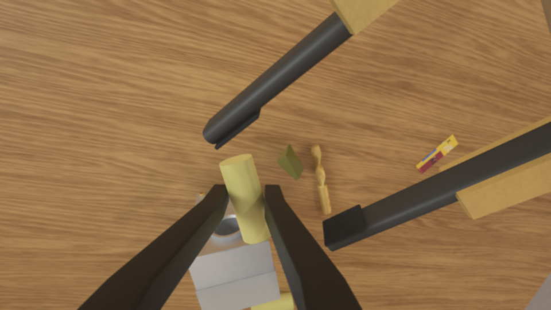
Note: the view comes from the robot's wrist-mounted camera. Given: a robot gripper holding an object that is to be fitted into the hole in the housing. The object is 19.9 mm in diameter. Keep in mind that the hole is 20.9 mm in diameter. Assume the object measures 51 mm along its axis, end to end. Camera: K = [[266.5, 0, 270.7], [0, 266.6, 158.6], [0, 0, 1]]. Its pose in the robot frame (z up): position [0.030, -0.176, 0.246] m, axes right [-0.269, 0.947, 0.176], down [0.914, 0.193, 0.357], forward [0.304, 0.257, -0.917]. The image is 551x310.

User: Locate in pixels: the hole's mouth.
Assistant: (228, 224)

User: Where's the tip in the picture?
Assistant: (258, 234)

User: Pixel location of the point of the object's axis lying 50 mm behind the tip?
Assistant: (235, 161)

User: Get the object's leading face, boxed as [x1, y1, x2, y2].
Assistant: [243, 225, 273, 243]

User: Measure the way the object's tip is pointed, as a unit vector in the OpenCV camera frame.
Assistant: [0.25, 0.94, 0.25]

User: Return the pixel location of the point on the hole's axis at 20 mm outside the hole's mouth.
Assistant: (222, 200)

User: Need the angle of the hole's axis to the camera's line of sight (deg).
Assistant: 56 degrees

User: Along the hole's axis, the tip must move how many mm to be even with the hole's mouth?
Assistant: 4.0 mm

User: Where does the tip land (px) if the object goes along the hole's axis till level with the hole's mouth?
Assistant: (259, 239)

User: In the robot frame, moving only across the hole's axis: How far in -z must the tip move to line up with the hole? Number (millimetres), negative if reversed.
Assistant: 24.2

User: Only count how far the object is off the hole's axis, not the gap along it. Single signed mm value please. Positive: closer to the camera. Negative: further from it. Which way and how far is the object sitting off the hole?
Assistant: 25.3

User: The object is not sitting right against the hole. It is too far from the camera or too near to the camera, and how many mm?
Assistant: Too near to the camera, by 25.3 mm.

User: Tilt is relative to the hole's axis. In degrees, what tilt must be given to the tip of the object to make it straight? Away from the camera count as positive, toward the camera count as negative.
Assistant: +9°

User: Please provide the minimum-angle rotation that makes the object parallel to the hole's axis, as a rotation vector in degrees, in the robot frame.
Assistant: [-4, 8, -5]

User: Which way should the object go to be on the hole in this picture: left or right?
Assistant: left

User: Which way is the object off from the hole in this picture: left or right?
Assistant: right

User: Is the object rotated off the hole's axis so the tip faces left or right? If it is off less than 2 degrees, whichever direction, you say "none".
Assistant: right

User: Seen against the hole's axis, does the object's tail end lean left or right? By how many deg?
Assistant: left, 4 degrees

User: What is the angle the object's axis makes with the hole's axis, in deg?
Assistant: 10 degrees
